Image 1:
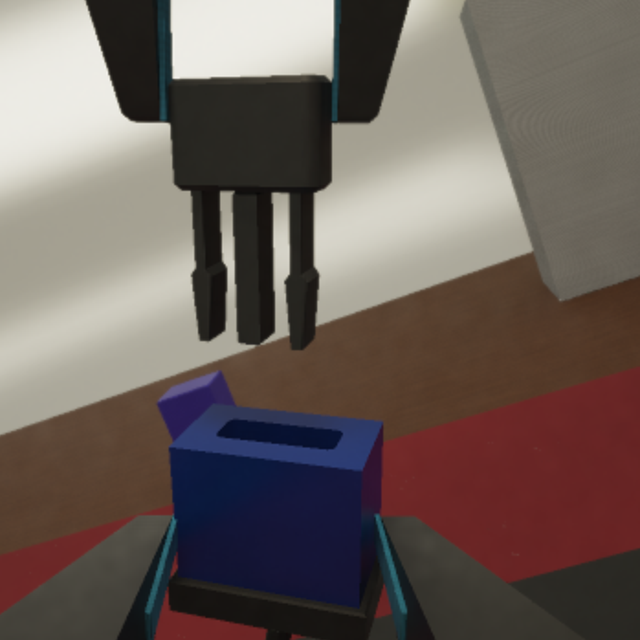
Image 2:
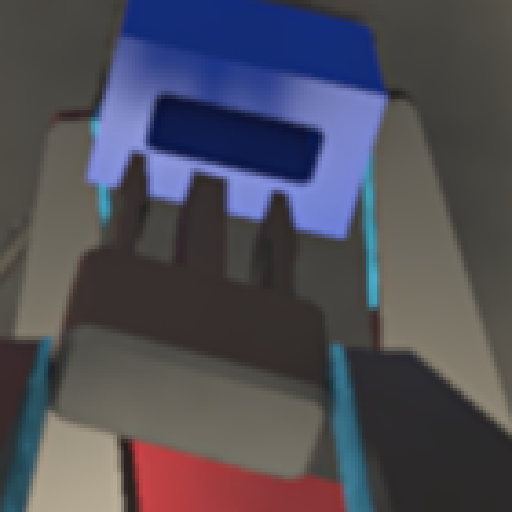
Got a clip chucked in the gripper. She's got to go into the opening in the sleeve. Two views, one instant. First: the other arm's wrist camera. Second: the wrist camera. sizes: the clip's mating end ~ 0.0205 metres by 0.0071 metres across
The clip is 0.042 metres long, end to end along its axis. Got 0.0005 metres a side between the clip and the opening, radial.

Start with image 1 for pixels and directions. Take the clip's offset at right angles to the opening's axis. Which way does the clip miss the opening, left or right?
left
